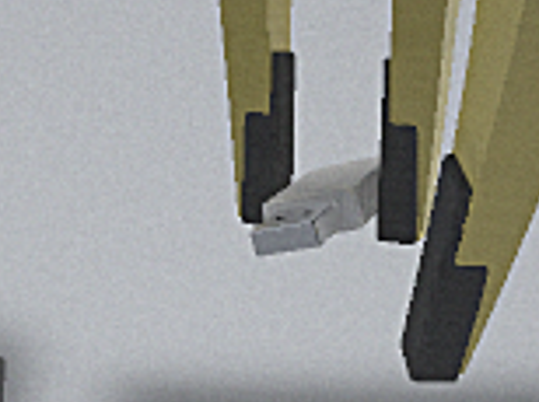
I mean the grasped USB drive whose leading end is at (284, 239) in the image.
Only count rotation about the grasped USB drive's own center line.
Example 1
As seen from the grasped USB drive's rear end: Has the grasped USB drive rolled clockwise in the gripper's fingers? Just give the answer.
Yes
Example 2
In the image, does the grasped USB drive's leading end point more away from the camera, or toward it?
Toward
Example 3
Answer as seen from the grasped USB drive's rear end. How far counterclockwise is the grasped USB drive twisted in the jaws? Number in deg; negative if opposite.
-17.4
